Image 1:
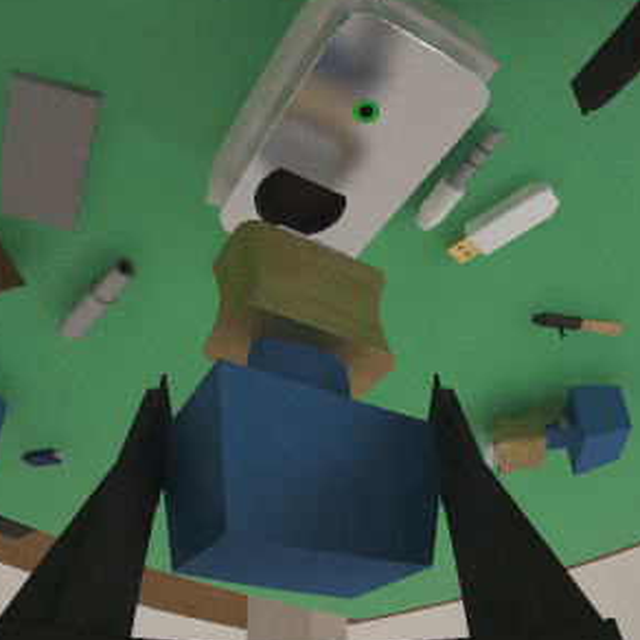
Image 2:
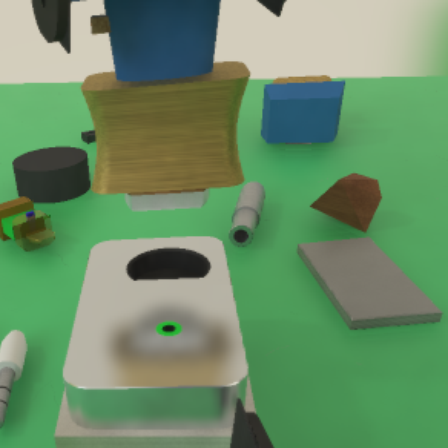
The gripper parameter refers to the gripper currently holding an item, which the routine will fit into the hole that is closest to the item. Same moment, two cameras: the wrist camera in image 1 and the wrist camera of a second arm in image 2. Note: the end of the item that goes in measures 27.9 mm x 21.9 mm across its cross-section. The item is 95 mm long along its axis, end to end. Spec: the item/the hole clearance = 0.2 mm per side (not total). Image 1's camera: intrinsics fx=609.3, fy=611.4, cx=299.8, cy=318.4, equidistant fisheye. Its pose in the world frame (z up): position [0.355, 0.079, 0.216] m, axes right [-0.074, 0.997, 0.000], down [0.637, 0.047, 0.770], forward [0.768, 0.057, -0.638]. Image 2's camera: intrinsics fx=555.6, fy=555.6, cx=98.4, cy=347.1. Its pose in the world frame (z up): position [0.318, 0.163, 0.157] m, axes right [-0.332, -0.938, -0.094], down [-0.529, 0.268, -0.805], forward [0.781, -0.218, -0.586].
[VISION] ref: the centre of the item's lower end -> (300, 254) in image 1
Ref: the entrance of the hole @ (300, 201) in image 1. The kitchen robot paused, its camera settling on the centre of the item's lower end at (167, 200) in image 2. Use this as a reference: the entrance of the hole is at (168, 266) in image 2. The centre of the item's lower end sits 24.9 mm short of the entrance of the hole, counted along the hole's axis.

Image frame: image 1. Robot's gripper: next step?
It's lined up and straight, so slide it straight in.
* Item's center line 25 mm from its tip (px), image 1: (300, 318)
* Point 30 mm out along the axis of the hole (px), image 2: (166, 185)
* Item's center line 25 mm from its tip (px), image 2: (165, 122)
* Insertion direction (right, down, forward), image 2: [0.09, 0.80, 0.59]
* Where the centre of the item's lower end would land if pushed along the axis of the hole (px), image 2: (168, 266)
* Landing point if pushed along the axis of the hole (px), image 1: (300, 201)
